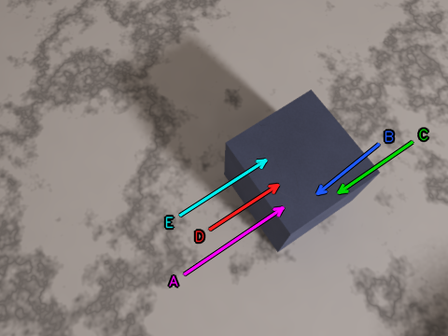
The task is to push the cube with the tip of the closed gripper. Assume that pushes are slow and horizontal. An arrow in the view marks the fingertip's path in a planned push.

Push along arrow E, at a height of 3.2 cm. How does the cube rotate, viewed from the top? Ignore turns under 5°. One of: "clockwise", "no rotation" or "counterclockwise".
clockwise

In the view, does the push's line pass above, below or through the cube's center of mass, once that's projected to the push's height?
Above it

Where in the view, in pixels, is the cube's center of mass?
[293, 173]

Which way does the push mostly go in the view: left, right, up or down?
right

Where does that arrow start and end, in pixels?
From [180, 215] to [265, 160]
